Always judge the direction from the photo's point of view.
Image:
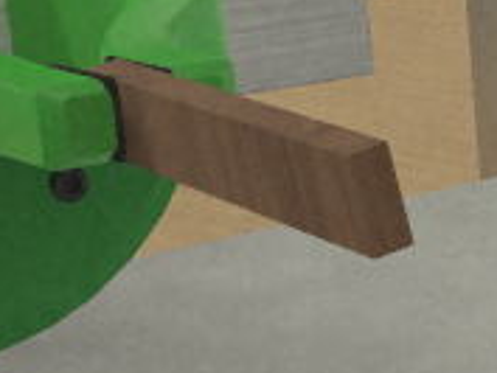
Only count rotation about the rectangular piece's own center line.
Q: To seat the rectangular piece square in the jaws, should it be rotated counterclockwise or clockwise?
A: Clockwise
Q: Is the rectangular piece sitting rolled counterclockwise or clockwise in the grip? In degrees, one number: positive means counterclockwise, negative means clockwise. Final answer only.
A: 10.1
